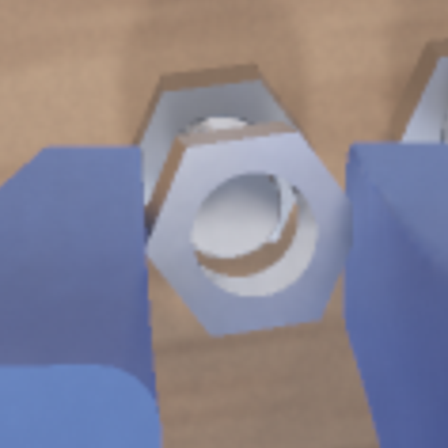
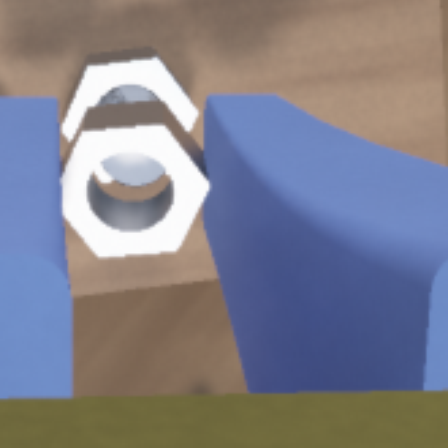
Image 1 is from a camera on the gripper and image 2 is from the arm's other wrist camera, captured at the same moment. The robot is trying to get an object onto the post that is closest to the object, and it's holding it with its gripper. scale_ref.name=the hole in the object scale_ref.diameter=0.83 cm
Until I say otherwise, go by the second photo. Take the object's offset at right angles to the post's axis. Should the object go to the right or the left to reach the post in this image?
The right
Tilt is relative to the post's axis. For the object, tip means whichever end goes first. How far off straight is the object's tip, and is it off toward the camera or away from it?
6°, toward the camera
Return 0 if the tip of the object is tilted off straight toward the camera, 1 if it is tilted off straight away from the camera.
0
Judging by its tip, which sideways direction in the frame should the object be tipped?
Left
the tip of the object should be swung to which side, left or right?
left
